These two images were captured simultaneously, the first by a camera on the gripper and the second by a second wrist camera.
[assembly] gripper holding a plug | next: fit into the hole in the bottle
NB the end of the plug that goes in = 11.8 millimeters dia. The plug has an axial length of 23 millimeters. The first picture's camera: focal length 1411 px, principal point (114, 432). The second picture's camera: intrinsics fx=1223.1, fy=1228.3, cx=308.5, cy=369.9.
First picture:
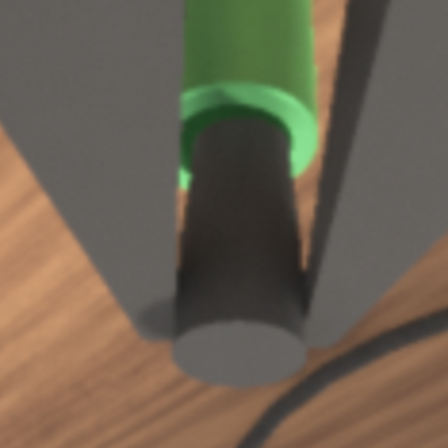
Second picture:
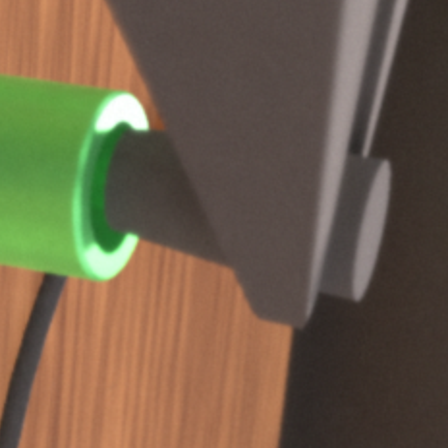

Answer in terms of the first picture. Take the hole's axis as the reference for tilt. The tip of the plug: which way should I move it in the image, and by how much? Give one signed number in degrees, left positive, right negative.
2°

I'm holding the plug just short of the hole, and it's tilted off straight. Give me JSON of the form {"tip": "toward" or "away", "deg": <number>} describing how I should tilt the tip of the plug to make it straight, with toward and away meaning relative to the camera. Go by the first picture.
{"tip": "away", "deg": 3}

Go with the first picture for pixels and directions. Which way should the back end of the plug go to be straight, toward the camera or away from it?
Toward the camera, by 3°.

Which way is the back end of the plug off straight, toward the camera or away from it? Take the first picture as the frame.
Away from the camera, by 3°.

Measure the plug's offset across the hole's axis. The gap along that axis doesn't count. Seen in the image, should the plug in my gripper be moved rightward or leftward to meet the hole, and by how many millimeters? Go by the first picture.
Leftward, 1 mm

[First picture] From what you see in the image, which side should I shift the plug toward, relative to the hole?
The left

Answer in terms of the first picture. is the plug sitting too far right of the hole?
yes
